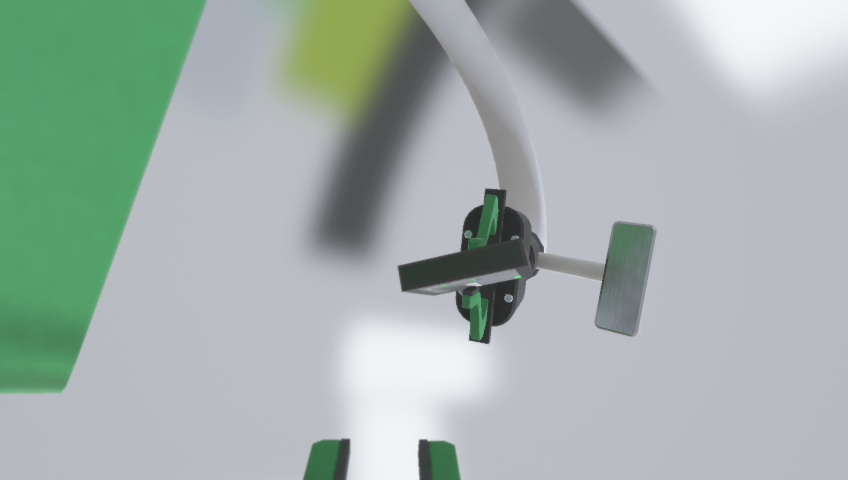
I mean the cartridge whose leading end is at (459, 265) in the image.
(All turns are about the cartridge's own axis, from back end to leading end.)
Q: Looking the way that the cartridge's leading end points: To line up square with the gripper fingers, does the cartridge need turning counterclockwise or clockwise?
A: Counterclockwise
